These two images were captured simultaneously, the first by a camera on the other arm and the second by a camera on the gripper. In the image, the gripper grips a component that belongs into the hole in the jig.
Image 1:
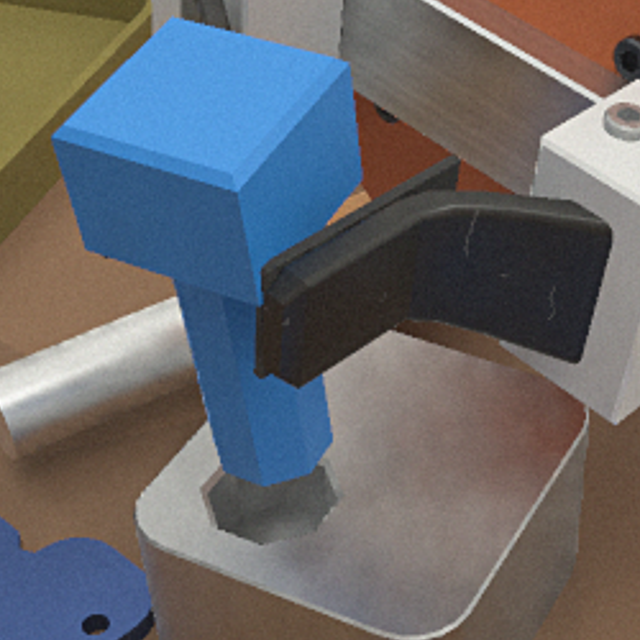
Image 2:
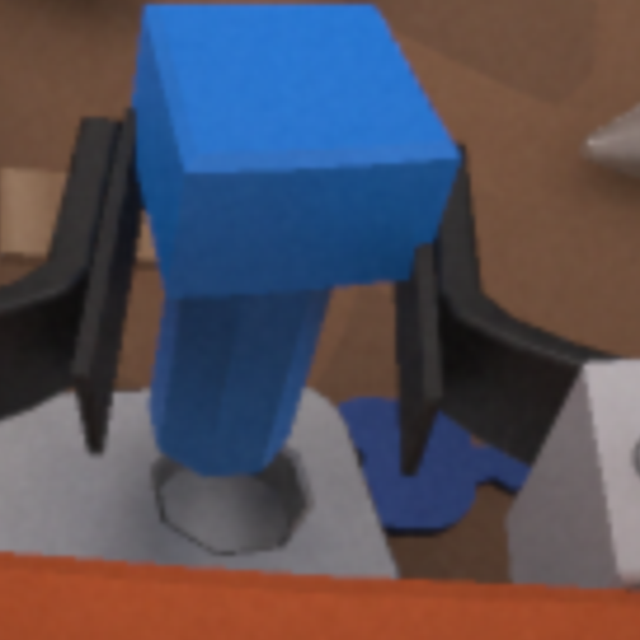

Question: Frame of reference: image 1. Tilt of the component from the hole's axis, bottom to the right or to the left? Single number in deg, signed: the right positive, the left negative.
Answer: +4

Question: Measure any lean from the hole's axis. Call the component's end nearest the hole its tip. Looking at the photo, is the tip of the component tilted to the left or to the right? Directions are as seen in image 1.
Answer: To the right.

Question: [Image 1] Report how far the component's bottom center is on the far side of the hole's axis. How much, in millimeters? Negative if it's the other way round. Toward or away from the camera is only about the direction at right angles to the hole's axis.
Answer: -3.7

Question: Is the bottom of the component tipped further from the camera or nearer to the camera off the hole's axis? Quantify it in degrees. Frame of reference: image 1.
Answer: 6 deg further

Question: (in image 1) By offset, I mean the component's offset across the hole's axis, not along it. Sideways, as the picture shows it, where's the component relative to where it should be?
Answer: Too far right

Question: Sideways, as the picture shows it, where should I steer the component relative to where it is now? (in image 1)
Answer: Further left
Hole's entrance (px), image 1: [271, 492]
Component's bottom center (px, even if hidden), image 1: [274, 444]
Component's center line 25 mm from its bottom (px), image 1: [242, 294]
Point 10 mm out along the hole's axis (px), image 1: [265, 435]
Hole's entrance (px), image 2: [232, 487]
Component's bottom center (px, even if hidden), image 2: [217, 428]
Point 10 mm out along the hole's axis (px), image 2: [247, 452]
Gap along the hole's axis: 11.7 mm
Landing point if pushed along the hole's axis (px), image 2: [202, 471]
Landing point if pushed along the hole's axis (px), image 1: [281, 511]
